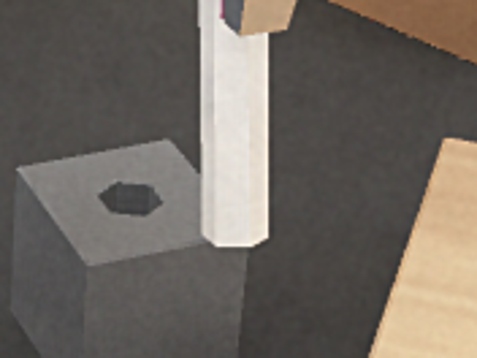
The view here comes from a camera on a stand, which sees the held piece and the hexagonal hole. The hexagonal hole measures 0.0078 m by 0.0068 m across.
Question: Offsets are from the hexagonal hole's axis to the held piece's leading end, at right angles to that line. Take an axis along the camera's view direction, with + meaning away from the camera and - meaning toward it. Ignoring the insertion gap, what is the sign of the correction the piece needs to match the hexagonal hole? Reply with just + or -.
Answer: +
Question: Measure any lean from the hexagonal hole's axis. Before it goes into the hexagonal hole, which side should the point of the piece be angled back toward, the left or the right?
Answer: It should be angled back toward the left.
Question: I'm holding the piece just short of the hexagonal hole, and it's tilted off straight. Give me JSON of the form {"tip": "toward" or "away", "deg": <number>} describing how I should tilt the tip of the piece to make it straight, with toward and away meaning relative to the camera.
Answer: {"tip": "away", "deg": 12}
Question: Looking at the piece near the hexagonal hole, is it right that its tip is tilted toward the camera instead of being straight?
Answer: Yes
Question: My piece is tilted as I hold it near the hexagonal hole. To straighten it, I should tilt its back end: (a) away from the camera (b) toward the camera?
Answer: b
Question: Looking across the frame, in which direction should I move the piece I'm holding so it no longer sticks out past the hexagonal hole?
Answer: To the left.
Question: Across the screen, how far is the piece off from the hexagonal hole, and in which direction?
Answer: 12.3 mm to the right
